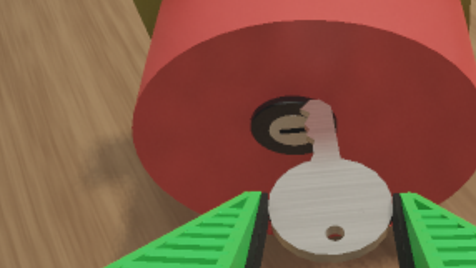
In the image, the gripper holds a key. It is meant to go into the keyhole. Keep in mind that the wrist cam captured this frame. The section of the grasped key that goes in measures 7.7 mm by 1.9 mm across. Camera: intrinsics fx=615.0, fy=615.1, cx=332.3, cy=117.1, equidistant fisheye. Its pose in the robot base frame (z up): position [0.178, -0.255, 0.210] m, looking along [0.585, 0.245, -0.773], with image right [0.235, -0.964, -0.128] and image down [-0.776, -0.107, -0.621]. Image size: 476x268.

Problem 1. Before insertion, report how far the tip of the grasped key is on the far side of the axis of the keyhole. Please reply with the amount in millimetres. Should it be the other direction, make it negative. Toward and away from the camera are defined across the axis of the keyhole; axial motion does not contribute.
-17.0
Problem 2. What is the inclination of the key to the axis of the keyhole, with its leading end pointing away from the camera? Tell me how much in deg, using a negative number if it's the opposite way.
9
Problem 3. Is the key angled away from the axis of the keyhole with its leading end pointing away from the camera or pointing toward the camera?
away
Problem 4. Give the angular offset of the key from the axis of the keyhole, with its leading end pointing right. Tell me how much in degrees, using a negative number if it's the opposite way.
-5
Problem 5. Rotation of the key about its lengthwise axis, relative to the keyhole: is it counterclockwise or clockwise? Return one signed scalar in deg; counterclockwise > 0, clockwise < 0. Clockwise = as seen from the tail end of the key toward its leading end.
-8
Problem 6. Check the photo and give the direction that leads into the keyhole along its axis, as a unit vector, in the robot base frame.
[0.97, 0.26, 0.00]
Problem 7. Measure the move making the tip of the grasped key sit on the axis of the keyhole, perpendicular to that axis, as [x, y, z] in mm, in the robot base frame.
[-2.1, 8.0, -15.8]
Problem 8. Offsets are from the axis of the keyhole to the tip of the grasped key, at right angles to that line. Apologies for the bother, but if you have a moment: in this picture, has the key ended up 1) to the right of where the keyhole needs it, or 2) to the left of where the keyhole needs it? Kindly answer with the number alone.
1
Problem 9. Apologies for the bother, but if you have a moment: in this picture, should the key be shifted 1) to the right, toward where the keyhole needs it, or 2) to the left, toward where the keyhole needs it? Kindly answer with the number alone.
2
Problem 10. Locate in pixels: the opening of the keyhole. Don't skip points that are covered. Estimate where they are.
(293, 130)
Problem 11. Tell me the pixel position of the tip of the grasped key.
(314, 102)
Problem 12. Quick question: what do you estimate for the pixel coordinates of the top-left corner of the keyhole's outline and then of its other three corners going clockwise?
(278, 129), (307, 126), (308, 131), (280, 134)
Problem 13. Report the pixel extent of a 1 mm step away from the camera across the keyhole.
2.2
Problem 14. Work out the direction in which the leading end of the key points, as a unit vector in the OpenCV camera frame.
[-0.12, -0.67, 0.73]
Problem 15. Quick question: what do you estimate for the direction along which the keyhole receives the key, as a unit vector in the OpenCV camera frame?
[-0.02, -0.78, 0.63]
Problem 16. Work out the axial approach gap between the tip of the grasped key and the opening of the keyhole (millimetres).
4.0
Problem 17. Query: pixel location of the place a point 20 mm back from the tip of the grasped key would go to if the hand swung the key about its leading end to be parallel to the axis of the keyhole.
(314, 167)
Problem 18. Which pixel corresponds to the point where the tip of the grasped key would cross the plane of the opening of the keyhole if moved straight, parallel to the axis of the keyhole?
(314, 90)
